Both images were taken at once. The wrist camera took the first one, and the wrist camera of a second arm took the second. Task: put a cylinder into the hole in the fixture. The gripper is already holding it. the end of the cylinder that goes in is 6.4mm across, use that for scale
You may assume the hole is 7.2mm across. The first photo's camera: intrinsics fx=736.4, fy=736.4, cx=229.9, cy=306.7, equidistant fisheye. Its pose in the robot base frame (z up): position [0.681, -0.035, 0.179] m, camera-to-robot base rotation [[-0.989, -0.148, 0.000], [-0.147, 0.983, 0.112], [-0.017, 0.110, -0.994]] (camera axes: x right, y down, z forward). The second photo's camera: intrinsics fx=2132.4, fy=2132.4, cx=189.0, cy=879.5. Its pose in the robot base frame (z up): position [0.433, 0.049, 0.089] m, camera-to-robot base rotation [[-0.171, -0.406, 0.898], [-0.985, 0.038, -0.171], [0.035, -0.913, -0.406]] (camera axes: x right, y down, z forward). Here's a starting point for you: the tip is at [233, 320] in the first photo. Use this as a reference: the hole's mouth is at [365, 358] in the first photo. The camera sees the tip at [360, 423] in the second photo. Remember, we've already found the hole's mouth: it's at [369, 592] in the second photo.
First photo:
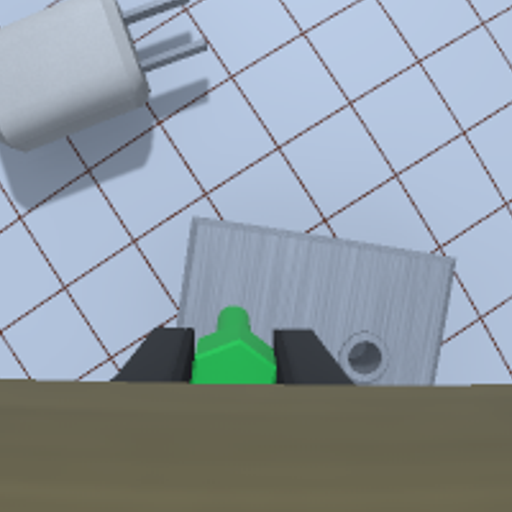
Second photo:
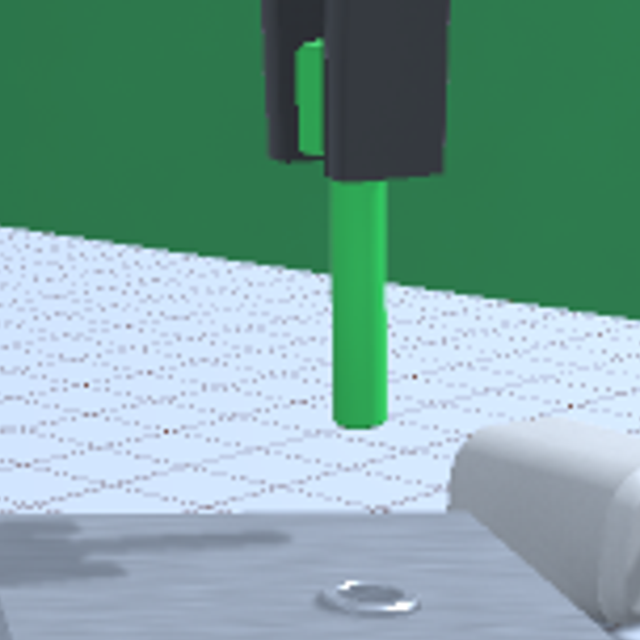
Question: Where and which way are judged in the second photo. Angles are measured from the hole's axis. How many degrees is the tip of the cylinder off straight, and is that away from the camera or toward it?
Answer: 3°, away from the camera
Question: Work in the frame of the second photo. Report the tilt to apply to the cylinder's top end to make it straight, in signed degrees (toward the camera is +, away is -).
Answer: -3°
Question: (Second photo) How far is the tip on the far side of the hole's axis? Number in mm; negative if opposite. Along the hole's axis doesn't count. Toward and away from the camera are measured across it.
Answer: +29.8
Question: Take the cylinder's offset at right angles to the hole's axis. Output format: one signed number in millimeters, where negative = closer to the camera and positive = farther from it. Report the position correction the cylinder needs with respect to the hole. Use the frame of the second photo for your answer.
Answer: -29.8
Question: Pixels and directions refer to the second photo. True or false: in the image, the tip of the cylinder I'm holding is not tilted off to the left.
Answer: True
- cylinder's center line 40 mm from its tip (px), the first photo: [232, 380]
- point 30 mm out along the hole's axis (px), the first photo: [392, 388]
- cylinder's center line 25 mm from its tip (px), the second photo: [358, 206]
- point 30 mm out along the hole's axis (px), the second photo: [389, 311]
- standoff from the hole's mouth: 12.1 mm
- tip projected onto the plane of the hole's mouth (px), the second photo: [353, 523]
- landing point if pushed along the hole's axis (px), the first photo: [234, 313]
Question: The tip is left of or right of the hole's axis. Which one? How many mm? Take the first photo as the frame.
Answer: left, 28.3 mm
